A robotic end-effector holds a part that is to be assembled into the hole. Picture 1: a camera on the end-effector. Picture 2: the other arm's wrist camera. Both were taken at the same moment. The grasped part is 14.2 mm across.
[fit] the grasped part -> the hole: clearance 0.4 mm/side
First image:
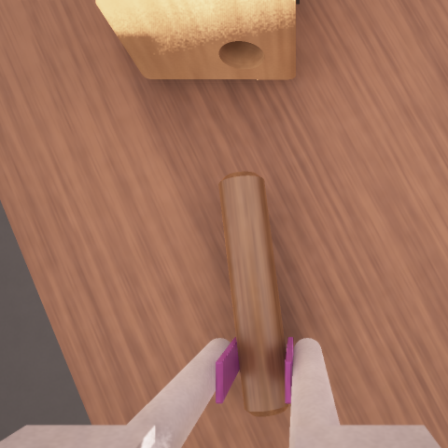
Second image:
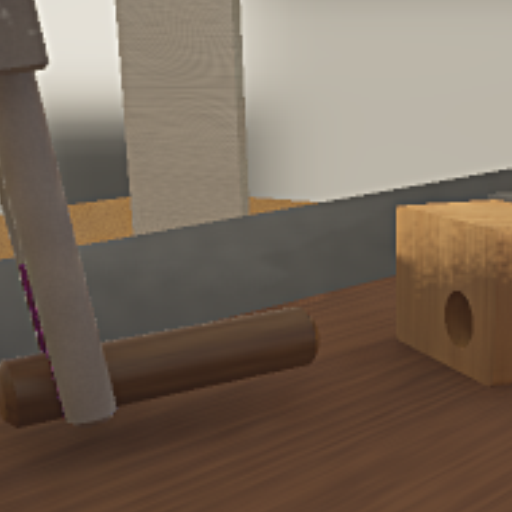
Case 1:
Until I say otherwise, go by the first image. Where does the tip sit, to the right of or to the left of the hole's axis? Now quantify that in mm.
0.4 mm right
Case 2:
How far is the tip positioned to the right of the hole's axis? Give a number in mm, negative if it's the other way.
+0.4
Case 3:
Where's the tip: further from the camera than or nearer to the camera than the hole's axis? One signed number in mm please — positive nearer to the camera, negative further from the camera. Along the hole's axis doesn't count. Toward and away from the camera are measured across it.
+0.9
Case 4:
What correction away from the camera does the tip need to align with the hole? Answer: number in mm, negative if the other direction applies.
+0.9
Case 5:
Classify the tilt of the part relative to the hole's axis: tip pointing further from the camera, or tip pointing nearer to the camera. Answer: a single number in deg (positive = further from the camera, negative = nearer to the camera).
-1
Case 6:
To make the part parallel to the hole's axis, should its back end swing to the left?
yes
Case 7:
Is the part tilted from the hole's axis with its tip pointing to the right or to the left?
left
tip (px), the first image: [240, 176]
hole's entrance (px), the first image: [241, 55]
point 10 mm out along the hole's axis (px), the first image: [241, 84]
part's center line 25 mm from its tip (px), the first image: [250, 255]
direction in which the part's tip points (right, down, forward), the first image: [-0.13, -0.99, 0.10]
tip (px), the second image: [309, 334]
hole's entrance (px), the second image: [458, 319]
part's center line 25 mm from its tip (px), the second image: [212, 354]
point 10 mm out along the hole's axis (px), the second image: [424, 323]
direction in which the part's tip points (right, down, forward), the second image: [0.84, -0.20, 0.50]
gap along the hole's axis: 41.4 mm
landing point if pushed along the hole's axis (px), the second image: [459, 316]
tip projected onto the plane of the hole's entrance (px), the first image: [243, 54]
